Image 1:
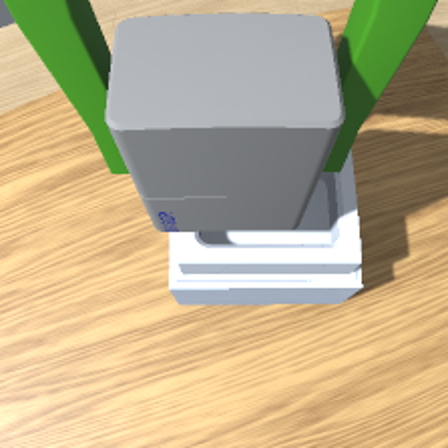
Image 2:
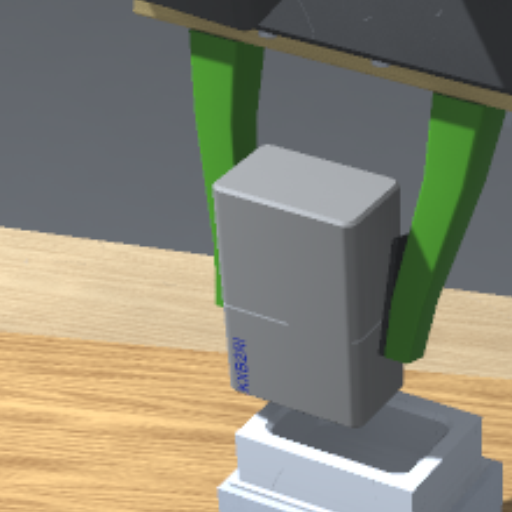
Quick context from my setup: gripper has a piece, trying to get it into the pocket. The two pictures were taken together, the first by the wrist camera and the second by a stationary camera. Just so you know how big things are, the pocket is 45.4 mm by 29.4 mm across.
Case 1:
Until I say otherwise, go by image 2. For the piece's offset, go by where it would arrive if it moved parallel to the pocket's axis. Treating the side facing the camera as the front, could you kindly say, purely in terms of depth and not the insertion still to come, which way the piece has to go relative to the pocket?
Toward the front
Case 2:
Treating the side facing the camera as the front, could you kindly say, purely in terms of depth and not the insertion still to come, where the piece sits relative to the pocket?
Behind it
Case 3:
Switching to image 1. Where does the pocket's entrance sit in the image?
(269, 199)
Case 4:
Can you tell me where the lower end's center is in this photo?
(226, 188)
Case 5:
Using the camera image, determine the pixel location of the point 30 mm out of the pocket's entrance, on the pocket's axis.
(277, 158)
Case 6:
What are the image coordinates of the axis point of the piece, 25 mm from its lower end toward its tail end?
(225, 152)
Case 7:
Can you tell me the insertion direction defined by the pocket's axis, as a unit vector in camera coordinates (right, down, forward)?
[0.05, 0.20, 0.98]
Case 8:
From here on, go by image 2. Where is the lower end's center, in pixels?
(317, 387)
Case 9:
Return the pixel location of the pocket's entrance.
(359, 425)
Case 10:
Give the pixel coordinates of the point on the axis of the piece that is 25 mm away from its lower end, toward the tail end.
(313, 310)
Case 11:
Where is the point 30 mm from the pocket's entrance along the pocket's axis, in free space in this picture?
(355, 334)
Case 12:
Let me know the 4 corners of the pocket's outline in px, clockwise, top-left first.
(265, 428), (318, 379), (452, 421), (403, 473)
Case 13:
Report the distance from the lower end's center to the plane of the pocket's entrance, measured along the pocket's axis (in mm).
8.3
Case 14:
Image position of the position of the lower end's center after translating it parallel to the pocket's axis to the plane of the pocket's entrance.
(319, 411)
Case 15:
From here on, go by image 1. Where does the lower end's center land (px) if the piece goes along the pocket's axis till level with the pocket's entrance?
(226, 198)
